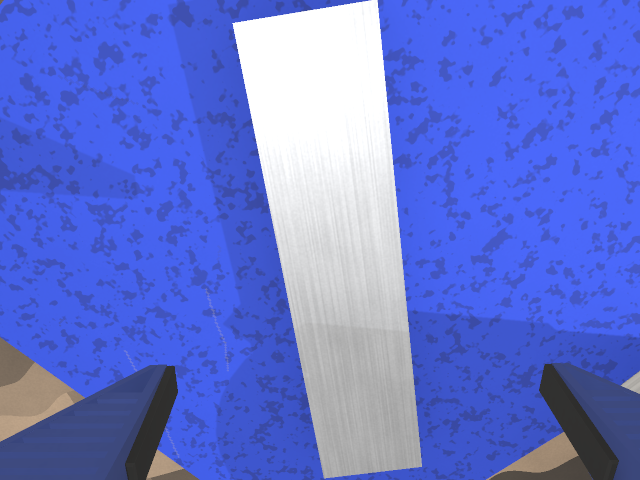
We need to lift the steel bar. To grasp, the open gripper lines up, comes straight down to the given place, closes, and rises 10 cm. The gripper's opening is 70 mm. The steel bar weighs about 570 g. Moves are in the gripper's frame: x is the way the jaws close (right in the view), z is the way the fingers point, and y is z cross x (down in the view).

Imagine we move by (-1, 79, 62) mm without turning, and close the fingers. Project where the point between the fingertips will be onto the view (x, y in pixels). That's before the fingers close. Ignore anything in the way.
(336, 443)

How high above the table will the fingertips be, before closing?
8 mm

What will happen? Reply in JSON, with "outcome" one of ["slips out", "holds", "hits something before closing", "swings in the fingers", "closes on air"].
{"outcome": "swings in the fingers"}

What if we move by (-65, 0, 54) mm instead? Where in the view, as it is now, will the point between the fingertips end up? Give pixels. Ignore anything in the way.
(119, 258)

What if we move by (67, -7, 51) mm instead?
(583, 238)
